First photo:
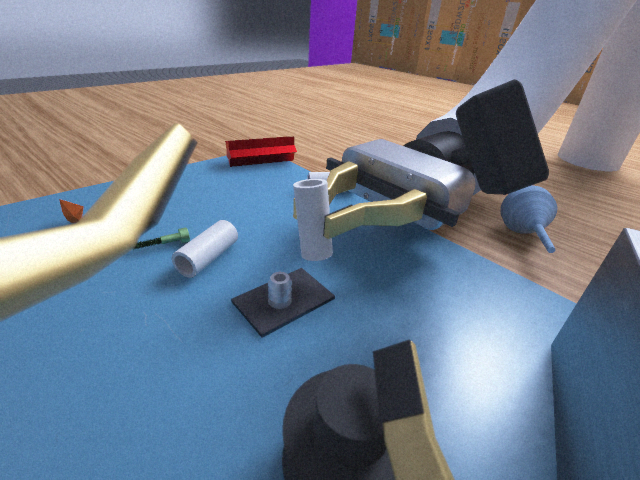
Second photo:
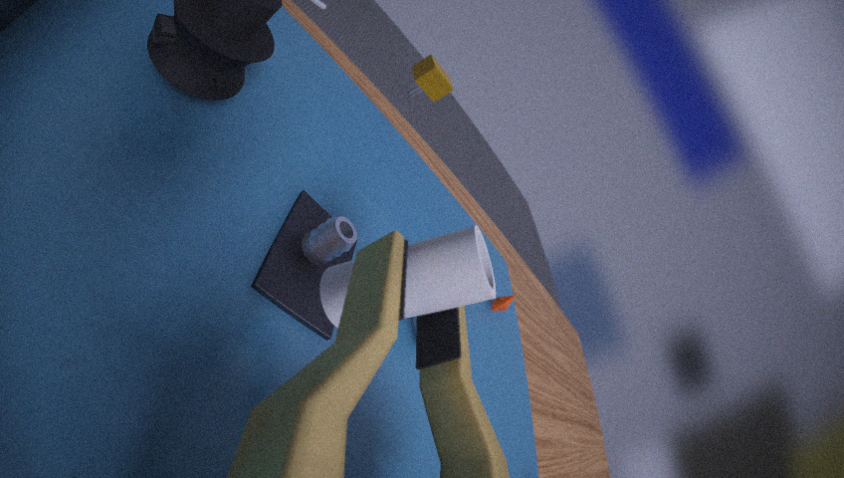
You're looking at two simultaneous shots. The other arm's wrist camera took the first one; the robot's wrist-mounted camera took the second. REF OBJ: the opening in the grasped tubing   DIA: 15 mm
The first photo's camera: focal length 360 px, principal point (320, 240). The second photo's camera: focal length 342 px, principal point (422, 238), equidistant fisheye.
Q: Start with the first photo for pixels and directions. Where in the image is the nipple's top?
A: (279, 277)
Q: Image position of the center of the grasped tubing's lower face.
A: (317, 254)
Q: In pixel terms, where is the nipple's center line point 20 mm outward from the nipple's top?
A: (280, 250)
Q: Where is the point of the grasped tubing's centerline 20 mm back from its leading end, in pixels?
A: (314, 225)
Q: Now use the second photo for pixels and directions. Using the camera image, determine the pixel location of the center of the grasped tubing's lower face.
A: (338, 297)
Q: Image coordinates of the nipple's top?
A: (346, 229)
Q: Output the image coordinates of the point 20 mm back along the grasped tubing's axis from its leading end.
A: (395, 284)
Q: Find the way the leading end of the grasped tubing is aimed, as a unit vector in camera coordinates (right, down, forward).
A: [-0.92, 0.26, 0.29]
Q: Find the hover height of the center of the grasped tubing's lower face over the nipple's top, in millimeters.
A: 2.4
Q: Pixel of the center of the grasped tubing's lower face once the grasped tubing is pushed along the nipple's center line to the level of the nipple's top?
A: (333, 300)
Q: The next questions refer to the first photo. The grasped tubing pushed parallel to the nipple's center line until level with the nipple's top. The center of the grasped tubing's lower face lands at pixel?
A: (316, 257)
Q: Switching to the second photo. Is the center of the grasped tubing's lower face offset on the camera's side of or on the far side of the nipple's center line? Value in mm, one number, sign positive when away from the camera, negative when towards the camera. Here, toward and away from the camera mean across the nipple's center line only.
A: -25.0
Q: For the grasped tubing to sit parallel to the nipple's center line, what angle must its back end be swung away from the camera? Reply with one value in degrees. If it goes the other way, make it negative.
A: -7
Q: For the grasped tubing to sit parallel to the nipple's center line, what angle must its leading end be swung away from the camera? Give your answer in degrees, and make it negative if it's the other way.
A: 7
